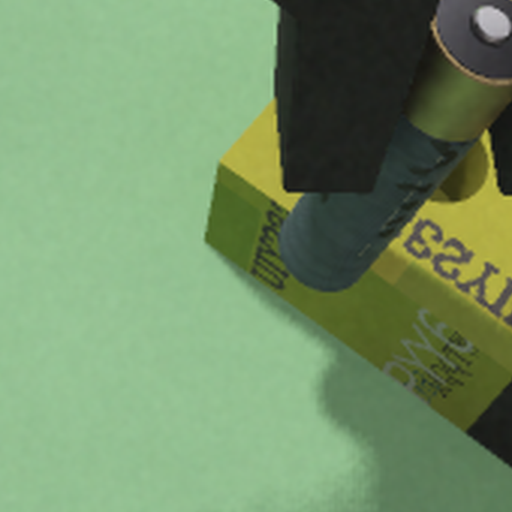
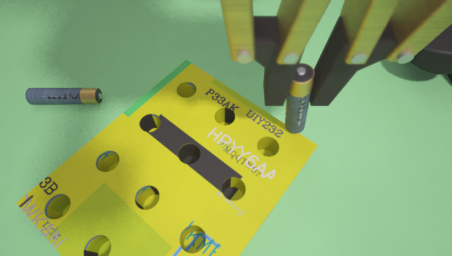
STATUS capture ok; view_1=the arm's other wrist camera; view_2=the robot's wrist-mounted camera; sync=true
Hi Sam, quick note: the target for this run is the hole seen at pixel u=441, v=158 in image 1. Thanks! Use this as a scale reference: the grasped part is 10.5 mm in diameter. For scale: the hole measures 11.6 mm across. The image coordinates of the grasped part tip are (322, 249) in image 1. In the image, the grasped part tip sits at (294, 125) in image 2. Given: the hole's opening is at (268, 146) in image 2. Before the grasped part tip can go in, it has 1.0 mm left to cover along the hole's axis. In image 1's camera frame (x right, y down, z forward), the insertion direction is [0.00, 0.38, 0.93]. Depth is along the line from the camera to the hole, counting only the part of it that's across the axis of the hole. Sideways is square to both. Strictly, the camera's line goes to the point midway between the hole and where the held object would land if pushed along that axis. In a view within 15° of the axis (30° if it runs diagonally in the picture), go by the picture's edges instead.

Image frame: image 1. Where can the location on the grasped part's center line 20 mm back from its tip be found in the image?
(387, 164)
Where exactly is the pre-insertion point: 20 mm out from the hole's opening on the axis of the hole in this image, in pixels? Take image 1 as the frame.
(484, 68)
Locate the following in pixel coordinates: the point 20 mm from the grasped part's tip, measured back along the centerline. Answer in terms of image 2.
(297, 105)
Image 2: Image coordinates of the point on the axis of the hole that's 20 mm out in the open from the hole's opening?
(274, 127)
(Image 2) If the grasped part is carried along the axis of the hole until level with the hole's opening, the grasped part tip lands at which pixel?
(294, 126)
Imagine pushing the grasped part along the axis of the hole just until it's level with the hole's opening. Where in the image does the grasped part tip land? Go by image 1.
(320, 253)
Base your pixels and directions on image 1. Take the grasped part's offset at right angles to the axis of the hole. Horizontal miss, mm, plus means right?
-8.2 mm
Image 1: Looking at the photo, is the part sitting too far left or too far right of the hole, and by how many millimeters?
Too far left, 8.2 mm
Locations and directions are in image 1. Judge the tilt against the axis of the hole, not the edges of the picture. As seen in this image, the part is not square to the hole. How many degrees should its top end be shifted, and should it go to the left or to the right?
8 degrees, to the left
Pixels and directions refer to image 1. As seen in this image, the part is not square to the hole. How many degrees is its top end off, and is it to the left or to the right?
8 degrees, to the right
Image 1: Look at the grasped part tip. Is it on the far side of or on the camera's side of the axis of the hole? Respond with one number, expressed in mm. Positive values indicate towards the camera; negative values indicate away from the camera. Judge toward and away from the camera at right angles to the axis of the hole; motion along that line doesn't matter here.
17.6
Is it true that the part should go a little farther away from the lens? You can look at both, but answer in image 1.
Yes
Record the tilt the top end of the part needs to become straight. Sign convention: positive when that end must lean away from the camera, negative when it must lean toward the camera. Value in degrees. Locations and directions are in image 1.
-5°
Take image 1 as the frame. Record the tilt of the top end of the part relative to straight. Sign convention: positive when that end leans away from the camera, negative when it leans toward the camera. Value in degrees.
5°
